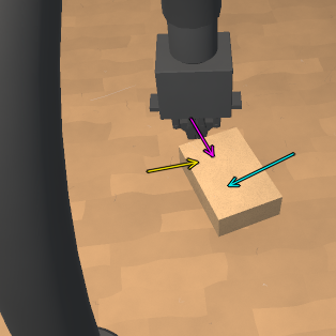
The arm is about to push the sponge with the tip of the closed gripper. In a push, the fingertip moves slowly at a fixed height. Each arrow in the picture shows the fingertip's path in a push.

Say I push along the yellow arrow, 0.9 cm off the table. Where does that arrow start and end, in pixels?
From (147, 171) to (197, 162)

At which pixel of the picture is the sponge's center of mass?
(227, 179)

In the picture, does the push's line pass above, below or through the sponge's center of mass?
Above it

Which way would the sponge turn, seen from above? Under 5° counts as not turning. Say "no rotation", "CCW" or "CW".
CW
